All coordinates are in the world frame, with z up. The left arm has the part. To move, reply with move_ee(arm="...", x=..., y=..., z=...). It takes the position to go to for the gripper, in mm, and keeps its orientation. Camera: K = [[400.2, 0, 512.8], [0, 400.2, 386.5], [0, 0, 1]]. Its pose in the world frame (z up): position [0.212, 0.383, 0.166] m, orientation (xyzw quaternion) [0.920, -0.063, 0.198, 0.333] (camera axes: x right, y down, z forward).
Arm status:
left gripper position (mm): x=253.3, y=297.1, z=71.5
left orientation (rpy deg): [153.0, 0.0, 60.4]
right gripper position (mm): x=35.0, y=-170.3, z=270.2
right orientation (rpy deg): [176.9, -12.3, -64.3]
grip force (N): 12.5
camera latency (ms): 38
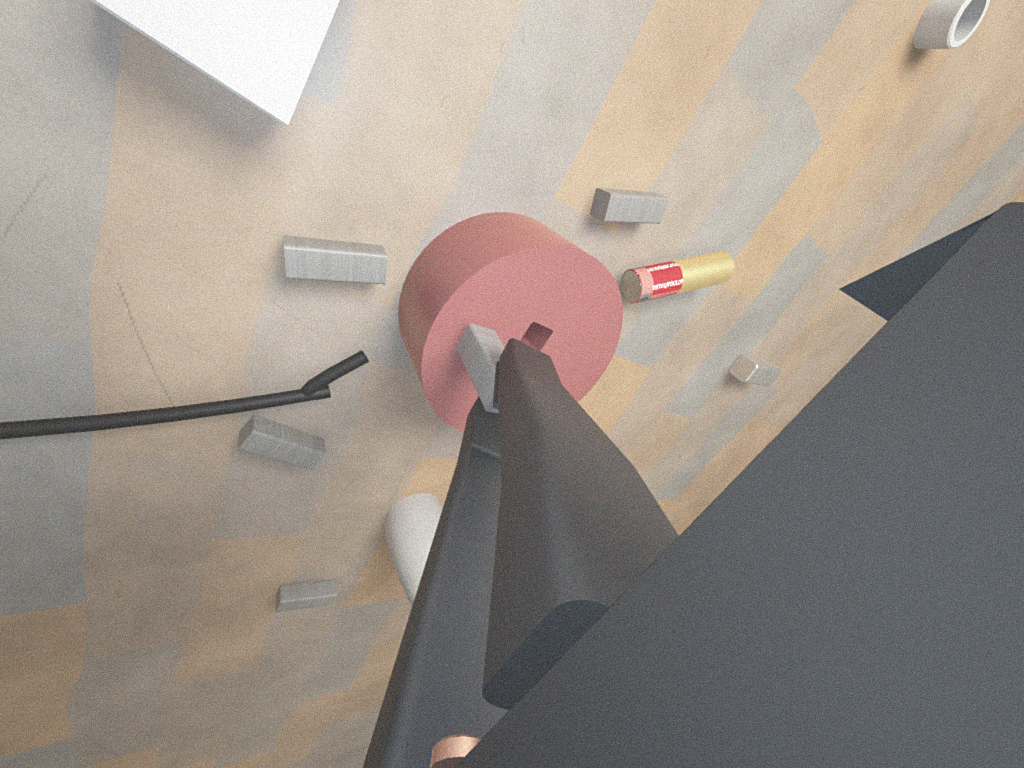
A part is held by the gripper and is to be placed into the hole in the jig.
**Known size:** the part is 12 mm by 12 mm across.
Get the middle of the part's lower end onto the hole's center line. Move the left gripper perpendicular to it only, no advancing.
move_ee(arm="left", x=279.5, y=290.2, z=71.5)
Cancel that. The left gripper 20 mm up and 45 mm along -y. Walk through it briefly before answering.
Now at x=253.3, y=297.1, z=71.5
Move by x=0.0, y=-45.0, z=20.0
x: 253.3 + 0.0 = 253.3
y: 297.1 - 45.0 = 252.1
z: 71.5 + 20.0 = 91.5
Final answer: move_ee(arm="left", x=253.3, y=252.1, z=91.5)
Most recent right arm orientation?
[176.9, -12.3, -64.3]
